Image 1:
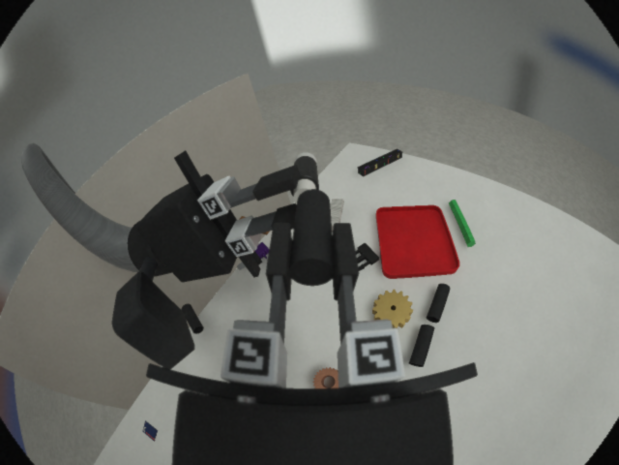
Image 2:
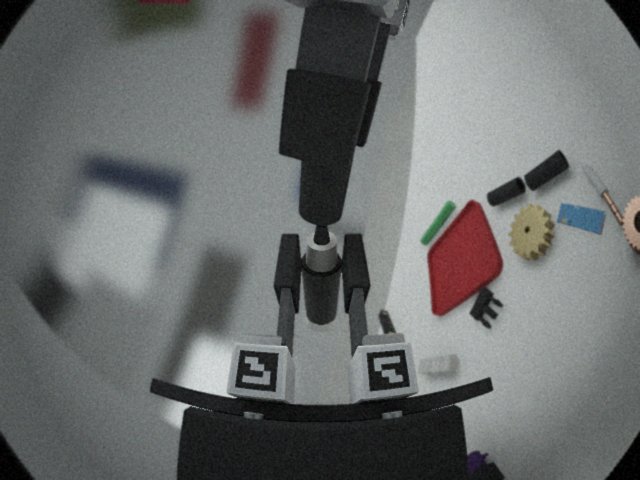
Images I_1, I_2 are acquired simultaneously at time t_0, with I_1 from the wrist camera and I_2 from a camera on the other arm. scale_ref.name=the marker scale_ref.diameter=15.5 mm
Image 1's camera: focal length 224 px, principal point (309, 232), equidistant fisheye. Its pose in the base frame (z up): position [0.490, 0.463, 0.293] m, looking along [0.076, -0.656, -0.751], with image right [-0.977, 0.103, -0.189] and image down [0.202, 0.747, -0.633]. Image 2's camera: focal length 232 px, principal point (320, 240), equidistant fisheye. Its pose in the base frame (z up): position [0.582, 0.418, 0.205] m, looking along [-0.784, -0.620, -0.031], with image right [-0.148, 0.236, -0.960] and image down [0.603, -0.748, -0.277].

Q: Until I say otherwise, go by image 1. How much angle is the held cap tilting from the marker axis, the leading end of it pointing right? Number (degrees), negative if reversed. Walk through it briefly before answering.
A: Leading end at (313, 202)
50 mm back along its center line: (311, 270)
If it were straight, that would be at (315, 261)
The difference has a component of 4.1 px left
At about 2.38 px/mm, that's 4.1 / 2.38 = 1.7 mm
Its back end leans asin(1.7 / 50) = 2° that way, so its leading end points right
Answer: +2
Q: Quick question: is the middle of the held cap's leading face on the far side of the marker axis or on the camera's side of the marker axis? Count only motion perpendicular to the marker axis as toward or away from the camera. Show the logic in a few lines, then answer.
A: Image 1: leading end at (313, 202), marker at (304, 204)
Image 2: leading end at (320, 211), marker at (321, 224)
Let g be the gap along the axis, d the offset away from image 1's camera, and s the offset to the right in image 1
s ≈ 5.6 mm
In image 1 it looks -1.4 mm out along the axis: 0.49 g + 0.87 d - 0.04 s = -1.4
In image 2 it looks 5.6 mm out along the axis: 0.8 g - 0.2 d + 0.56 s = 5.6
Solving: g = 2.4 mm, d = -2.7 mm
Answer: camera's side
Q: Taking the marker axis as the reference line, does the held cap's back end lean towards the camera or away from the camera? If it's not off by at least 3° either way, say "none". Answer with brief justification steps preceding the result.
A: If it were straight, the held cap would be seen about 29° from end-on
It's seen about 35° from end-on
Its back end leans 35 - 29 = 6° away from the camera, so its leading end points towards the camera
Answer: away
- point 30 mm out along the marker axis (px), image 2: (322, 157)
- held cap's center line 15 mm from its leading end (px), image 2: (324, 182)
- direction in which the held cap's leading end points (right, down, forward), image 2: [-0.10, 0.71, 0.70]
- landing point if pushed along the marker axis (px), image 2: (320, 216)
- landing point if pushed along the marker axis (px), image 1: (313, 200)
